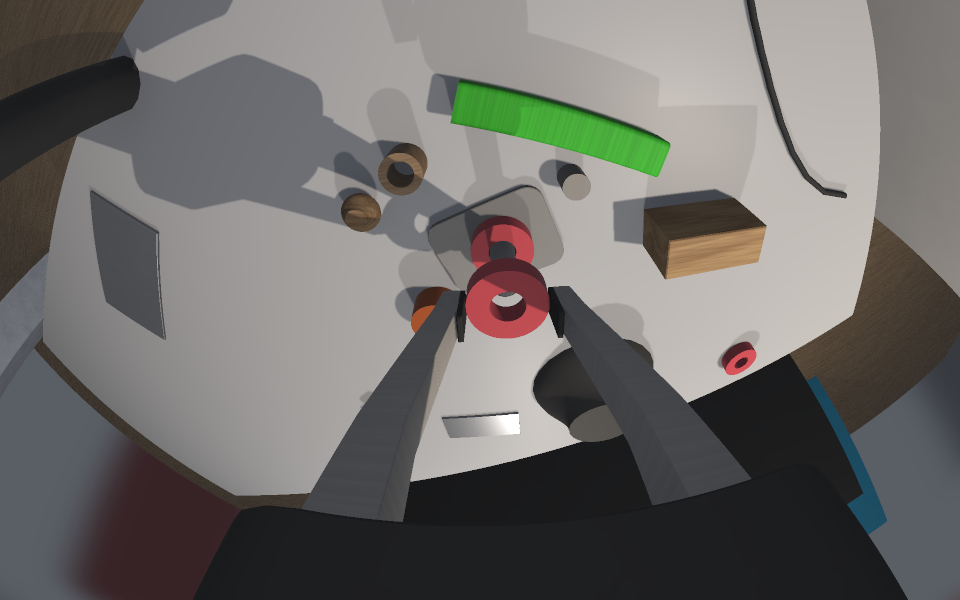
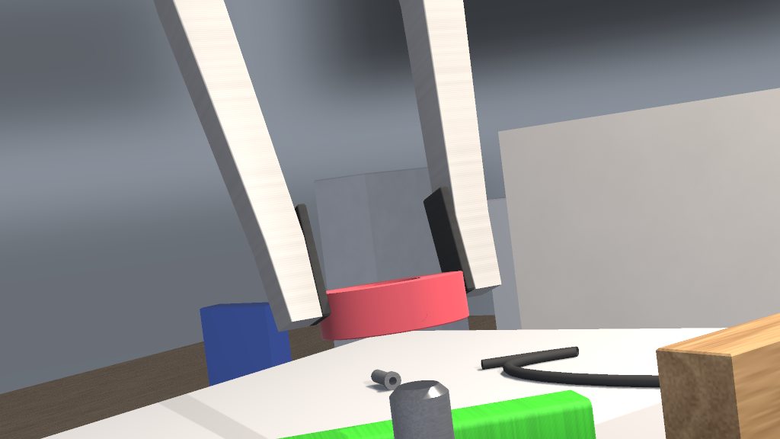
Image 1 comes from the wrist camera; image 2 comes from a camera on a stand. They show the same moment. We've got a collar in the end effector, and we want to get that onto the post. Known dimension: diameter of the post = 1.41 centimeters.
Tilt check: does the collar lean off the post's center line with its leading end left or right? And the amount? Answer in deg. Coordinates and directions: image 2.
right, 2°
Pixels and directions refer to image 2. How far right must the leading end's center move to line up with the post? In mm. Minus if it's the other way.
4
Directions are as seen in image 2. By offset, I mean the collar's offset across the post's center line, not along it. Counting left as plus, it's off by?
4 mm
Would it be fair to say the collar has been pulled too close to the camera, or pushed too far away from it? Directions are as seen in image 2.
pushed
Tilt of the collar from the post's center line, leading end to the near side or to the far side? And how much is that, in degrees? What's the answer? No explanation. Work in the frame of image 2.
near side, 3°
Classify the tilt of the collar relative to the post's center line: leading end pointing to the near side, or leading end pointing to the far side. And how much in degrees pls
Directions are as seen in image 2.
near side, 3°
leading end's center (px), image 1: [506, 292]
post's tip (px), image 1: [505, 288]
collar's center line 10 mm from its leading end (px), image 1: [507, 305]
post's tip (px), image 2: [417, 385]
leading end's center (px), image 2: [395, 327]
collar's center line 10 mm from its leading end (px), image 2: [389, 286]
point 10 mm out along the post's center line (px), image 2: [412, 342]
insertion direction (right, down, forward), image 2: [0.12, 0.99, 0.03]
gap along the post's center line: 13 mm
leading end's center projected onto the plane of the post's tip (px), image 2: [402, 381]
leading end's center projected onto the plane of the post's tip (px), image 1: [505, 275]
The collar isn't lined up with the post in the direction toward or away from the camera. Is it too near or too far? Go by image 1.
Too near
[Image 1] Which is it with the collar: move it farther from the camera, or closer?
Move it farther from the camera, 8 mm.
